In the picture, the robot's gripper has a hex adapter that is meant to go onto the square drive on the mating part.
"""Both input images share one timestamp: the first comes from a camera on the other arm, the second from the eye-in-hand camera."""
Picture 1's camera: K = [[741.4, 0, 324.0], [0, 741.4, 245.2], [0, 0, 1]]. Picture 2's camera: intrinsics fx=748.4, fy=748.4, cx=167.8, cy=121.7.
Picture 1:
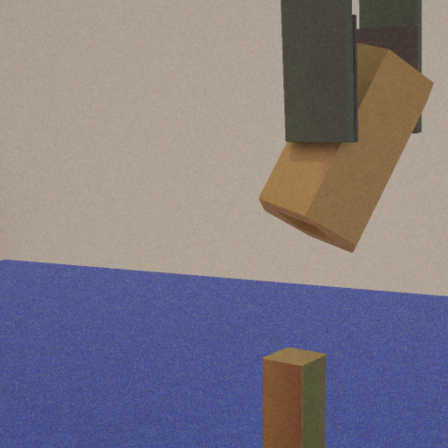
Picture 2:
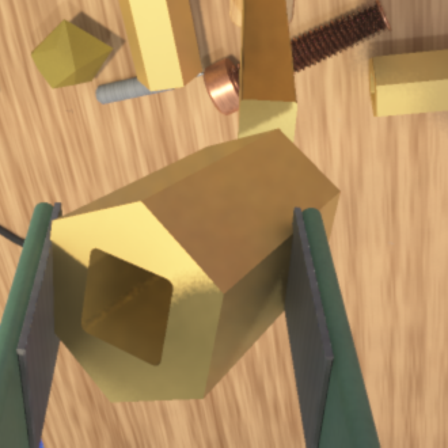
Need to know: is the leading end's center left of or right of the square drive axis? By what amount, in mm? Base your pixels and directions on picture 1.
right, 3.0 mm
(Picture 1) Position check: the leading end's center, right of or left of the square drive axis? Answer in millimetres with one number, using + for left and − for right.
-3.0
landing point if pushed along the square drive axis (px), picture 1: [306, 356]
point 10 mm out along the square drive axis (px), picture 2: [267, 148]
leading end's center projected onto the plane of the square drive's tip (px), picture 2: [261, 114]
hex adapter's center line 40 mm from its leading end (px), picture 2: [150, 288]
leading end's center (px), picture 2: [263, 205]
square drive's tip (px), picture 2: [266, 125]
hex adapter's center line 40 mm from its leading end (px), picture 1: [374, 93]
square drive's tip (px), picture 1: [294, 356]
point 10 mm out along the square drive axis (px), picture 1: [295, 319]
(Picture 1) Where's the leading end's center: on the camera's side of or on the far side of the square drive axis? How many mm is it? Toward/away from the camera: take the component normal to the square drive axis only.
camera's side, 0.3 mm
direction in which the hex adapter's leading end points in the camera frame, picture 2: [0.50, -0.19, 0.84]
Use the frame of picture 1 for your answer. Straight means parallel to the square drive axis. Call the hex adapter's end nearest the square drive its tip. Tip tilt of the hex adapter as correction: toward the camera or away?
As correction, the tip should be tilted 14° away from the camera.
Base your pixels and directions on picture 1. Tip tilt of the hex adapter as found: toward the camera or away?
As found, the tip is tilted 14° toward the camera.
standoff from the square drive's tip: 34.4 mm
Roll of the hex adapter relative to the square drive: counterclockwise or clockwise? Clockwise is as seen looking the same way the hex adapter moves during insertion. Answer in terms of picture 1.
clockwise
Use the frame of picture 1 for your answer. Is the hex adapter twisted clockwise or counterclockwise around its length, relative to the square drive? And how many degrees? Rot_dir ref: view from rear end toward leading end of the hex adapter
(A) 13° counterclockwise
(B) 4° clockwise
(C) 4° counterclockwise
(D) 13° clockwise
B
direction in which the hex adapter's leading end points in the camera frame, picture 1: [-0.44, 0.89, -0.11]
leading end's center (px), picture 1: [307, 227]
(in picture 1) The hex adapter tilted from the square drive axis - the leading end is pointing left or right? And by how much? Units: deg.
left, 26°
